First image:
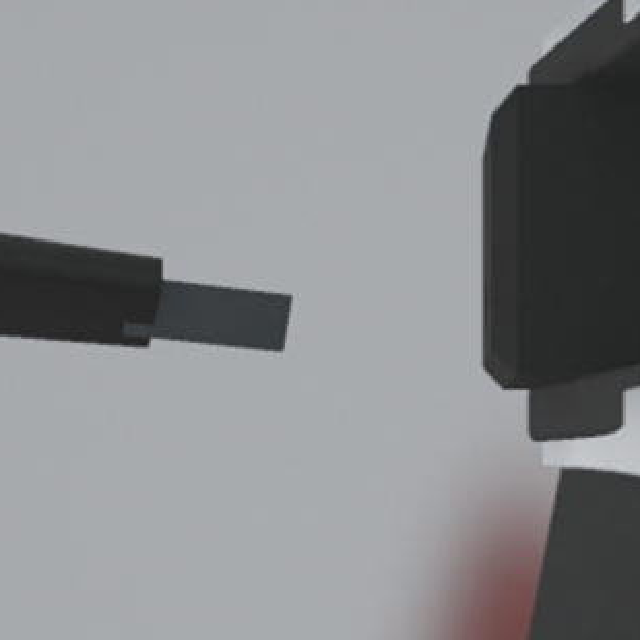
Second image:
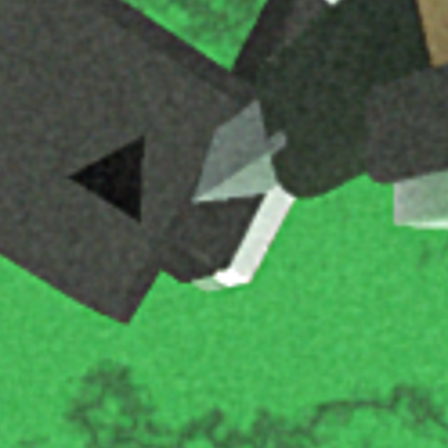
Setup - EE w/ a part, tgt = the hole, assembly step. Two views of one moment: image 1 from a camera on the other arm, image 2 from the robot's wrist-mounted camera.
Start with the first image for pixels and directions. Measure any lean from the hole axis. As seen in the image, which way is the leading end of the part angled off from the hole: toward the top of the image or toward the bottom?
bottom
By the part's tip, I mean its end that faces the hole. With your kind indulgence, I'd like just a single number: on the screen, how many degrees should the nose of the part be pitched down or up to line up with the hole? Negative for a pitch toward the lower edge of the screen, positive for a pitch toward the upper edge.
+7°
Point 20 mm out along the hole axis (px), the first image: x=298, y=306
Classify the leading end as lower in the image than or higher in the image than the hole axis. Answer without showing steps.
Lower
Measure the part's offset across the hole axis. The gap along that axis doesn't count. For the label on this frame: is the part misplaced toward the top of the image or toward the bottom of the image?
Bottom
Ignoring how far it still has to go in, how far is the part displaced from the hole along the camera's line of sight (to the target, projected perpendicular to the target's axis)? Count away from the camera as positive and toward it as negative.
-2.9 mm
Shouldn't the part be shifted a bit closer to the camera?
No
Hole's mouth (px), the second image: x=117, y=178
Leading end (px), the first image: x=285, y=319
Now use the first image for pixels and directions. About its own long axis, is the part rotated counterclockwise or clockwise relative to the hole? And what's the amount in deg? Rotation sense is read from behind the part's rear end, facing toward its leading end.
Counterclockwise, 39°
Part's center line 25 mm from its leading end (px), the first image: x=41, y=290
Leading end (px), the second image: x=223, y=176
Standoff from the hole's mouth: 21.2 mm
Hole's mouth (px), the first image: x=485, y=306
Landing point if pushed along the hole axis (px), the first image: x=487, y=319
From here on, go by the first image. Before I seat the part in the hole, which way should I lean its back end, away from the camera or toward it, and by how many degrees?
Away from the camera, by 18 degrees.
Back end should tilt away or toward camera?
away
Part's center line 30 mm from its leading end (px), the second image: x=394, y=60
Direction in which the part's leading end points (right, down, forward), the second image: [-0.37, 0.20, 0.91]
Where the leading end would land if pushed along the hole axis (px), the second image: x=150, y=161
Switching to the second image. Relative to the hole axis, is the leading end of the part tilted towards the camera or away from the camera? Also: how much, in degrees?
Towards, 2°
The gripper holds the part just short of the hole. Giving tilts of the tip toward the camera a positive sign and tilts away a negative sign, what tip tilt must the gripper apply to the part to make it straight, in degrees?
-2°
